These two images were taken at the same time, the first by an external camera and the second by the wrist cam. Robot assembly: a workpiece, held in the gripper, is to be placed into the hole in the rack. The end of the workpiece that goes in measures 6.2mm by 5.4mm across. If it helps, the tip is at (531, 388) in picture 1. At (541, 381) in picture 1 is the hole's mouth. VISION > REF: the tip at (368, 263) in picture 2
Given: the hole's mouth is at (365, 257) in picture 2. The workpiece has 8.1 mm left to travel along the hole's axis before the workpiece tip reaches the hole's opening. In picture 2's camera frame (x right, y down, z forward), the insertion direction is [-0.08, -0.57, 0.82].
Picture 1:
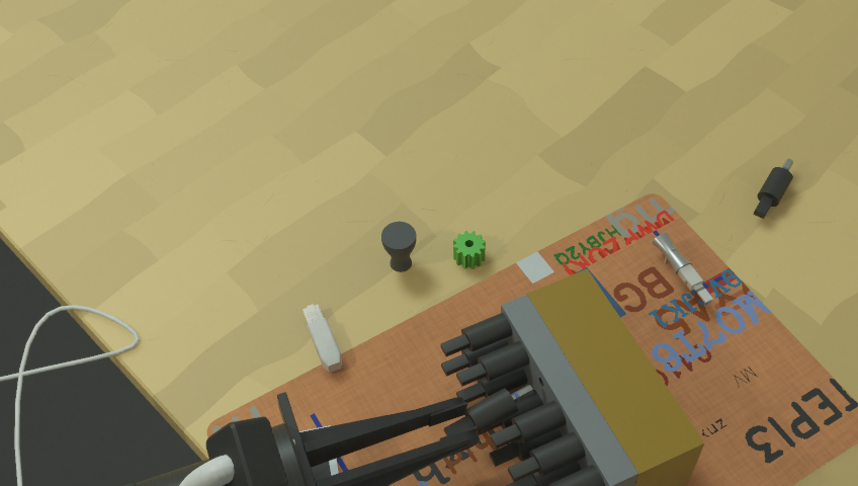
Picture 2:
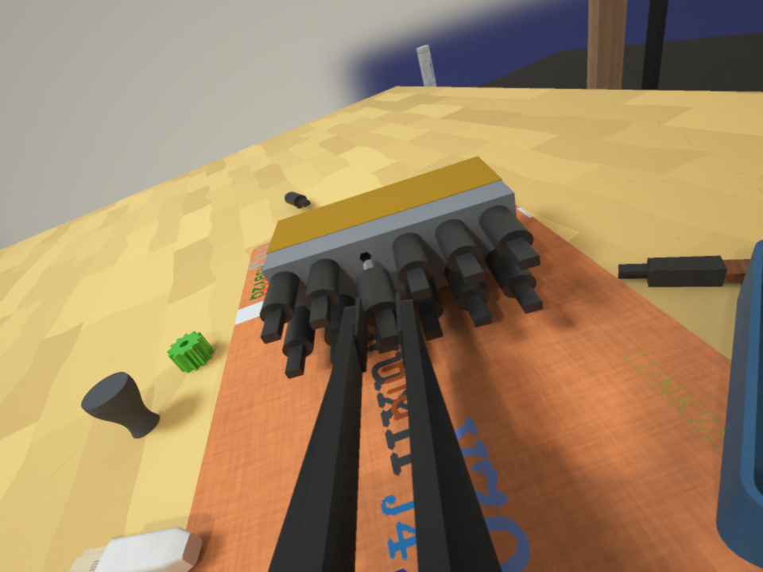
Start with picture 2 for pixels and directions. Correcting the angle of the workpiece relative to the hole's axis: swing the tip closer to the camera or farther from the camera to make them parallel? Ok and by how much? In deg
Closer, 1°
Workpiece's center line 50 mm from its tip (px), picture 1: (464, 425)
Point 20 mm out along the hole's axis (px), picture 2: (367, 276)
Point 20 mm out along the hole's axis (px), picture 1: (513, 393)
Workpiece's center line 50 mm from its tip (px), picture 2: (385, 321)
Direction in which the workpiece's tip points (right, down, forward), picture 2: [-0.17, -0.54, 0.82]

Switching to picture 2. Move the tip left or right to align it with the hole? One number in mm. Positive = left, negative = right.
+1.5

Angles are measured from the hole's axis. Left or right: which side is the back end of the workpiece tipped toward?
Right

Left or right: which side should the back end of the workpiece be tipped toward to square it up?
Left
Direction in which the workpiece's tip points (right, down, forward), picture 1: [0.86, -0.42, 0.28]
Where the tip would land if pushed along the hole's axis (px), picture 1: (542, 383)
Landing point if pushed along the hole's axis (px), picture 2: (368, 256)

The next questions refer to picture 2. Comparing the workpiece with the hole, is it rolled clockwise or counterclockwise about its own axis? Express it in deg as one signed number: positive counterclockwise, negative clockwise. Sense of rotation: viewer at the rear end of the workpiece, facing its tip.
-9
